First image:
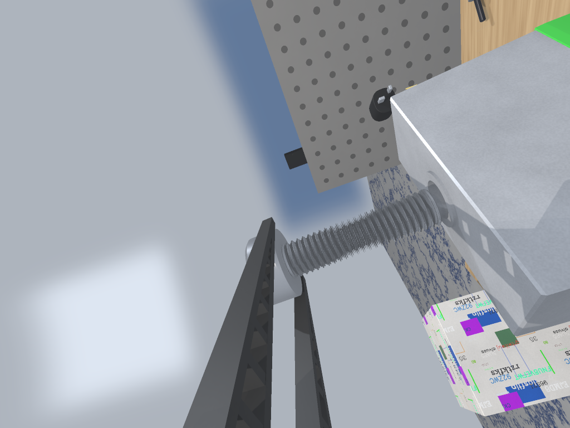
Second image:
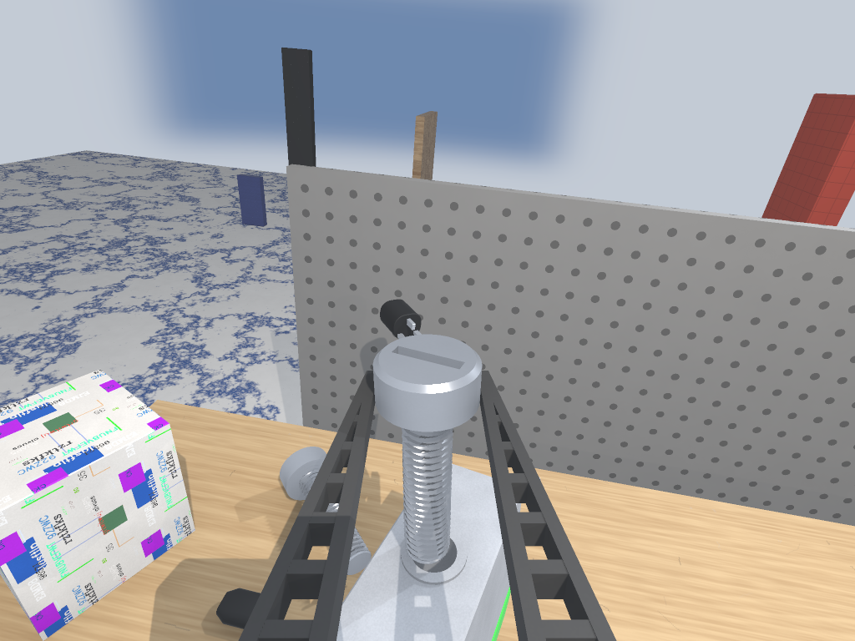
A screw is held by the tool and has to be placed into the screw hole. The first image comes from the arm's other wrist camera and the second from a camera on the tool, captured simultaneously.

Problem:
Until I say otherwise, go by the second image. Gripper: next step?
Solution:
Move the screw 3 mm right and 1 mm towards the camera. Then guide it straight in.
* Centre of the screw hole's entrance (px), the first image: (437, 199)
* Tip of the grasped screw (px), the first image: (432, 206)
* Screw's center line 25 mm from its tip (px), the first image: (383, 225)
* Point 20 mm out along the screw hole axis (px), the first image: (397, 215)
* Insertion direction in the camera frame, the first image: [0.91, -0.38, -0.18]
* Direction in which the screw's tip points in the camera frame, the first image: [0.91, -0.38, -0.18]
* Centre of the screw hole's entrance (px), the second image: (434, 551)
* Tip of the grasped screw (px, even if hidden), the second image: (427, 545)
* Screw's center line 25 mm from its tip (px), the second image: (427, 503)
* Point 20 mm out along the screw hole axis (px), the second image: (434, 519)
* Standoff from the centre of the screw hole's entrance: 3 mm
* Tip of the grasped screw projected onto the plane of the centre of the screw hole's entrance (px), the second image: (427, 549)
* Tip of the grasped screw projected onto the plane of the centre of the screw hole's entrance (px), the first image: (438, 204)

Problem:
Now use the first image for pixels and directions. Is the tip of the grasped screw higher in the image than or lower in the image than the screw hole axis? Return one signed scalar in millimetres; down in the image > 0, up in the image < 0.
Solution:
2

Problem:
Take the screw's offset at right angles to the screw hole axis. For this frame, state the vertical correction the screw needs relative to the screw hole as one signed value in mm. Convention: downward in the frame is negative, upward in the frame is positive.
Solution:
+2 mm
